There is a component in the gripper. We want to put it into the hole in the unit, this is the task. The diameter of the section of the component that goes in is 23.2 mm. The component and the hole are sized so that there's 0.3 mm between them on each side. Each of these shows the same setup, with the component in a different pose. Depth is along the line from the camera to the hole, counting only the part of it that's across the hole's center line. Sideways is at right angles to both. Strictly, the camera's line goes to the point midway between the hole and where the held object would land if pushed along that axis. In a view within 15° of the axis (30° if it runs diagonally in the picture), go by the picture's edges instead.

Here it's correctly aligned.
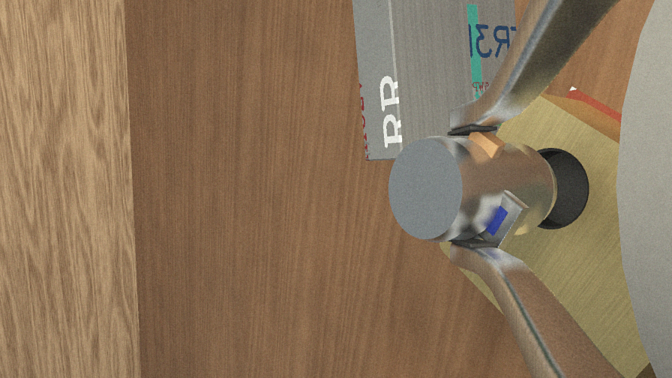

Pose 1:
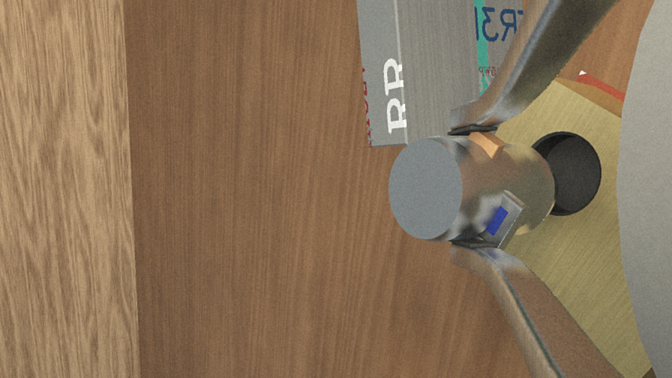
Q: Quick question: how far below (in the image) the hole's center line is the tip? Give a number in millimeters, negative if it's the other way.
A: 4.6
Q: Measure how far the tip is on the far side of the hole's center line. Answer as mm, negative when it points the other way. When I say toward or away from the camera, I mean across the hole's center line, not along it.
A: 4.8
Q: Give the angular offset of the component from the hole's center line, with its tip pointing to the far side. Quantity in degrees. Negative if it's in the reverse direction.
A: 0
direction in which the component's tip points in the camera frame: [0.80, 0.00, 0.60]

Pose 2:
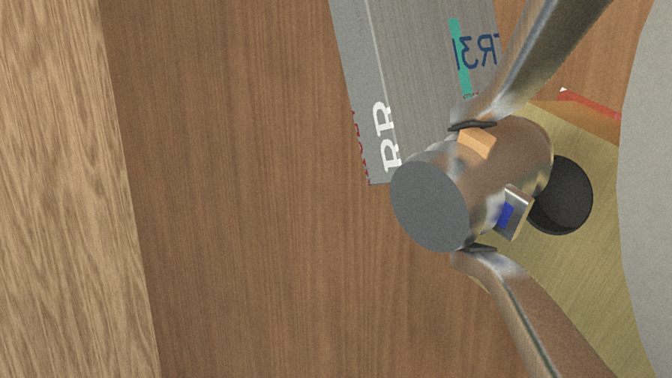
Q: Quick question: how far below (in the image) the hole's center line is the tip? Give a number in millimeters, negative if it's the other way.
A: -15.9
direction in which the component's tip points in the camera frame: [0.73, -0.37, 0.58]

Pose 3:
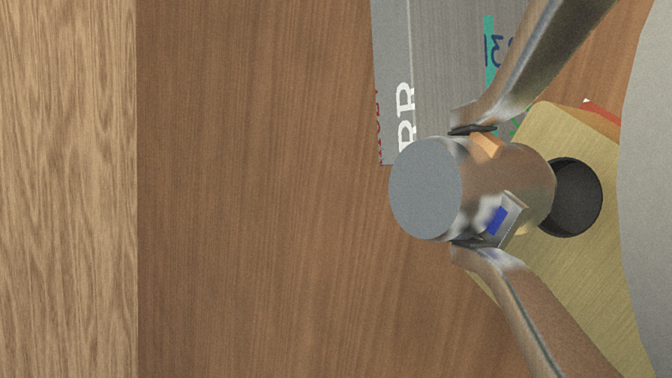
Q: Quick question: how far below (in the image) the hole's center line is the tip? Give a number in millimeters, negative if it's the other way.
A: -2.2
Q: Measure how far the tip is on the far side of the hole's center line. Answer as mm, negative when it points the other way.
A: 1.7
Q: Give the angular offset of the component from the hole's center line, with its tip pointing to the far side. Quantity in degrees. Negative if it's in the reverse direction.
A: 0
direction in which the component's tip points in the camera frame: [0.80, 0.00, 0.60]

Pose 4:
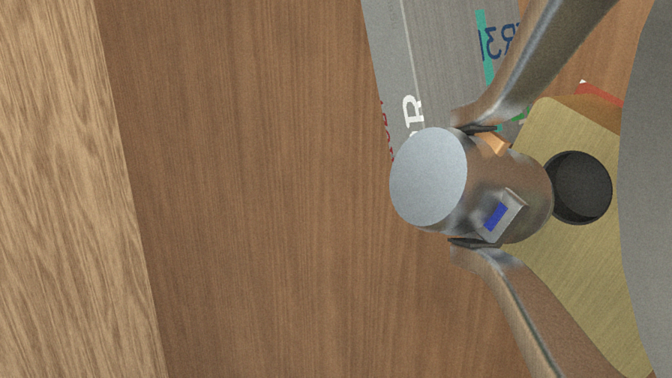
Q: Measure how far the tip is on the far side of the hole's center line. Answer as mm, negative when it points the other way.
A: 0.0
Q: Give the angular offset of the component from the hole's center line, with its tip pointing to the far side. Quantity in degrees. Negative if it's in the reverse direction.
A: 6
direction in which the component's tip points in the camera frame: [0.76, 0.16, 0.63]

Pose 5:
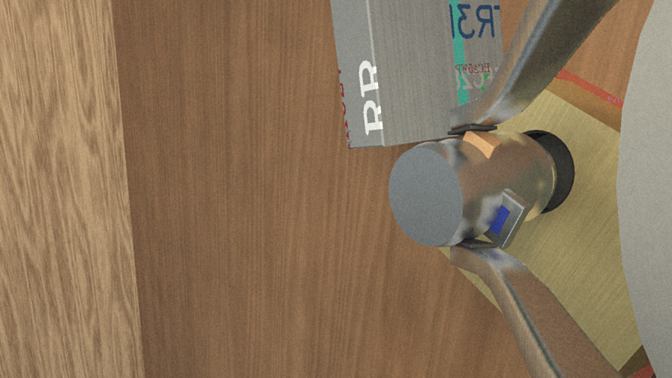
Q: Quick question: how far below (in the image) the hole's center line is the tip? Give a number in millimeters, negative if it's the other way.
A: 0.1
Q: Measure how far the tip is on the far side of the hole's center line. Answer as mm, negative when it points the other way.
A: 0.0
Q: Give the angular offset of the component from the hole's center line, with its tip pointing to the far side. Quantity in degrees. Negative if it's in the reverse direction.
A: 0
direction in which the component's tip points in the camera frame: [0.79, -0.15, 0.60]

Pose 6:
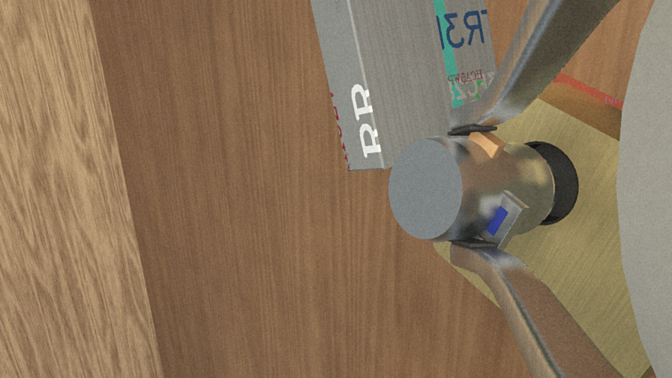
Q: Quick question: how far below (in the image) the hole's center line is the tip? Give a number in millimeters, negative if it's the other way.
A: 1.1
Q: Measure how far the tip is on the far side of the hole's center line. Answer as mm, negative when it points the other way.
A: 1.6
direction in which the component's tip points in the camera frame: [0.80, 0.00, 0.60]

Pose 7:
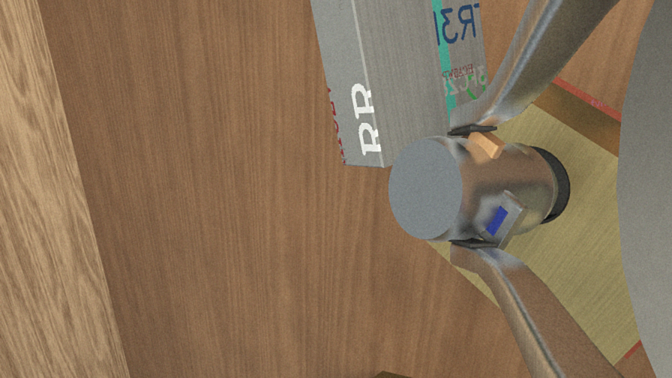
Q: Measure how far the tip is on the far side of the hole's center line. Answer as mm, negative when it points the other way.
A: -4.5
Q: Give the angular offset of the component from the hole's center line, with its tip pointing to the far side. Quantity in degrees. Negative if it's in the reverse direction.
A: -1
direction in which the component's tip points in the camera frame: [0.80, 0.00, 0.60]
